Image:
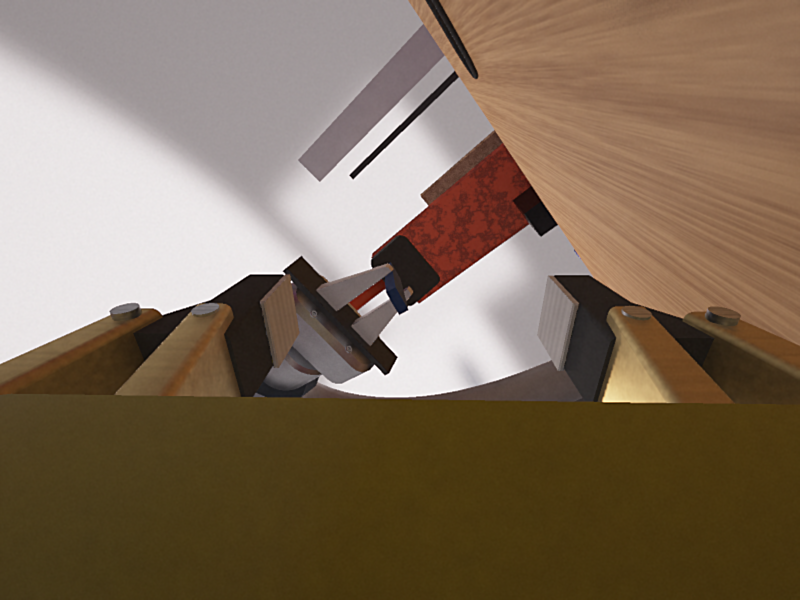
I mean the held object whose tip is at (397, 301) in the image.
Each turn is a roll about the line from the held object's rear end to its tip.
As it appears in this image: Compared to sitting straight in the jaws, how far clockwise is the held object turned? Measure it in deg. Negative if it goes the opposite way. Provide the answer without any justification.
12
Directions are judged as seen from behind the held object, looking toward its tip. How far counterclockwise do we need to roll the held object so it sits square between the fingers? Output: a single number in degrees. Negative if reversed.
-12
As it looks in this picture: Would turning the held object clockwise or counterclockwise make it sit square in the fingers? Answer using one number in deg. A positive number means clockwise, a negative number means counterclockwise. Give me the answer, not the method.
-12
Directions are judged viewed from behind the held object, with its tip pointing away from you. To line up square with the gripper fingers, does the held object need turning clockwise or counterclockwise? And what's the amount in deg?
12° clockwise
